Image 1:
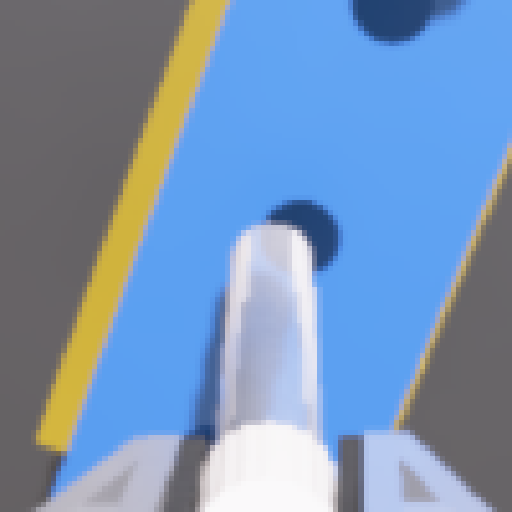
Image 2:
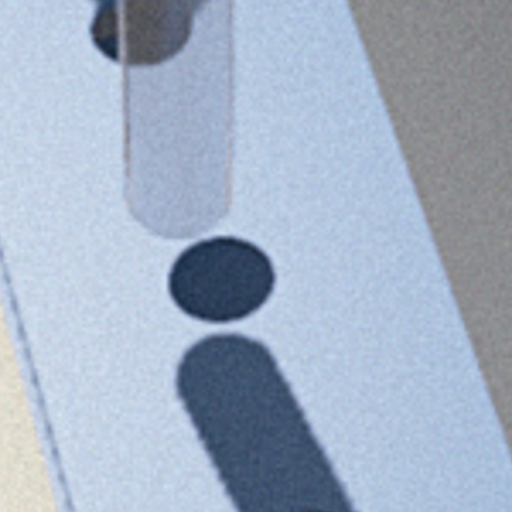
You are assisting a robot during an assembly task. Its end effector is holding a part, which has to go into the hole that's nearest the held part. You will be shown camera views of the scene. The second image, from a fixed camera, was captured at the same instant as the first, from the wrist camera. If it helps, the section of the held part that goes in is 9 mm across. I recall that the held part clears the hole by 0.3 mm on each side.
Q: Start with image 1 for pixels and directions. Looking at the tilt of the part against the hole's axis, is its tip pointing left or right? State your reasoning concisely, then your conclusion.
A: Tip at (271, 260)
50 mm back along its center line: (269, 431)
If it were straight, that would be at (247, 396)
The difference has a component of 20.4 px right
At about 11.58 px/mm, that's 20.4 / 11.58 = 1.8 mm
Its back end leans asin(1.8 / 50) = 2° that way, so its tip points left
So: left

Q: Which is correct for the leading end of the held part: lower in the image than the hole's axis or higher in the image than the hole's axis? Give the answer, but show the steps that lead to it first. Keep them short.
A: Tip at (271, 260), hole at (300, 238)
Gap along the axis ≈ 13.5 mm
Pushed straight in, it lands at (276, 233)
Its miss has a component of 5.4 px up in the image
Scale that way ≈ 8.22 px/mm
Offset = 5.4 / 8.22 = 0.7 mm
So: higher

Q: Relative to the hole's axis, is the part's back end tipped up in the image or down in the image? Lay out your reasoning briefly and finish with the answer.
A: Tip at (271, 260)
50 mm back along its center line: (269, 431)
If it were straight, that would be at (247, 396)
The difference has a component of 36.1 px down in the image
At about 11.02 px/mm, that's 36.1 / 11.02 = 3.3 mm
Its back end leans asin(3.3 / 50) = 4° that way, so its tip points up in the image
So: down

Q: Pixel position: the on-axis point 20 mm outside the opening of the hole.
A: (295, 279)

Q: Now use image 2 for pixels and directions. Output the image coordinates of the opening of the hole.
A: (221, 279)

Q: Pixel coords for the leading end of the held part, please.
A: (179, 200)

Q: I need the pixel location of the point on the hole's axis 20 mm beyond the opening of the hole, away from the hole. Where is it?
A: (205, 142)

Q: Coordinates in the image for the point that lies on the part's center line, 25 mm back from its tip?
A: (176, 21)

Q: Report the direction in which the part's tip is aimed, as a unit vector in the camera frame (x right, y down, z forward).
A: [-0.12, 0.58, 0.80]

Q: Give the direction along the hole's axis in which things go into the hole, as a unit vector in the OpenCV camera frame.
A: [-0.05, 0.61, 0.79]

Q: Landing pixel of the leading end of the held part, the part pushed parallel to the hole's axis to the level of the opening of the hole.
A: (190, 291)
